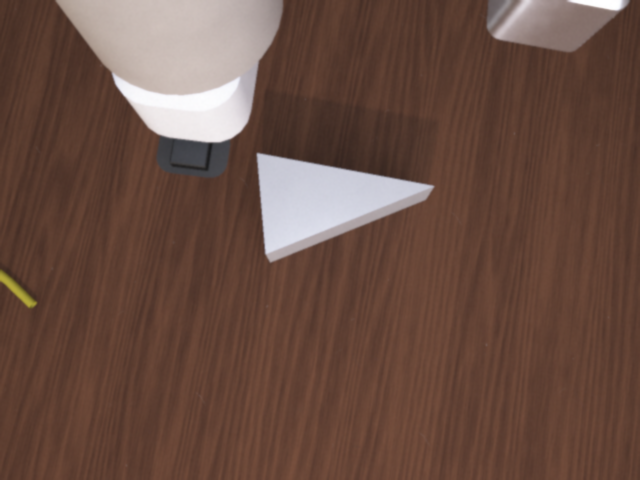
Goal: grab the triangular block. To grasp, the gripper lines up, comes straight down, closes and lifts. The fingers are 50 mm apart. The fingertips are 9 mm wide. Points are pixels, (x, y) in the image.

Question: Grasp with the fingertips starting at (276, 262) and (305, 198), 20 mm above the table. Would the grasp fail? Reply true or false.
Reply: true
